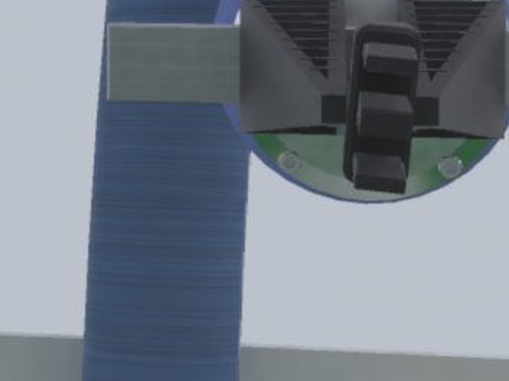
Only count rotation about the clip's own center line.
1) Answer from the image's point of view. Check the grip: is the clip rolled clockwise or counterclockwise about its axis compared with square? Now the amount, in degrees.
5° clockwise
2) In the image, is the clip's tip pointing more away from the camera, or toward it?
Toward
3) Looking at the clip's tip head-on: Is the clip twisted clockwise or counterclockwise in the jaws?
Clockwise
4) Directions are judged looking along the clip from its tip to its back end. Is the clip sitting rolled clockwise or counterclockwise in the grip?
Clockwise
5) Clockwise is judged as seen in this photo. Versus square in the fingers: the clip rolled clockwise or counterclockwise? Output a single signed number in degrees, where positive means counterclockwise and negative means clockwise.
-5
